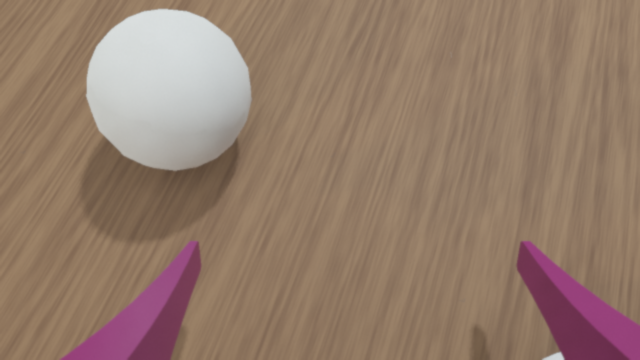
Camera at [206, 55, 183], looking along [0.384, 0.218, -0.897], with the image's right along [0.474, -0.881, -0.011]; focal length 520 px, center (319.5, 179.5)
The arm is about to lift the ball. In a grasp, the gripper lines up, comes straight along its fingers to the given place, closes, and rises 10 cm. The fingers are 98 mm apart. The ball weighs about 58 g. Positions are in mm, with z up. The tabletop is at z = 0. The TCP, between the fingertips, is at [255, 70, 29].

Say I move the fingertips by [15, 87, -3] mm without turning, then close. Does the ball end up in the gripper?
Yes

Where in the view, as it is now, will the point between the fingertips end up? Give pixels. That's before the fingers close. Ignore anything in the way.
[160, 112]

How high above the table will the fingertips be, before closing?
26 mm

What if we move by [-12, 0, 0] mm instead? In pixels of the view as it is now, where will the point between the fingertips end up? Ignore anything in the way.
[340, 288]
